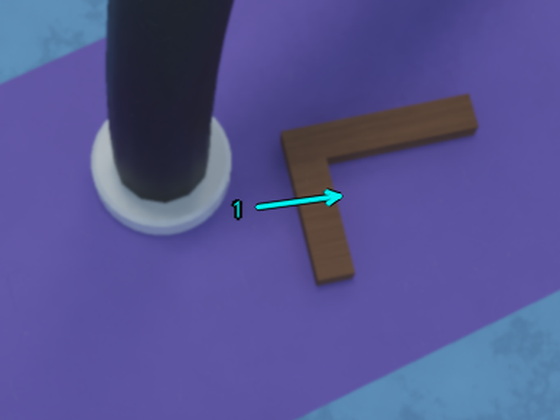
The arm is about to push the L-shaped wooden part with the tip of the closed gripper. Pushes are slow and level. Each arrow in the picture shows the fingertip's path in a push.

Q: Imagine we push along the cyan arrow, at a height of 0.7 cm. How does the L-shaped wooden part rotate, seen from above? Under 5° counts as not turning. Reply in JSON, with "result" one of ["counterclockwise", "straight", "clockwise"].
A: {"result": "counterclockwise"}
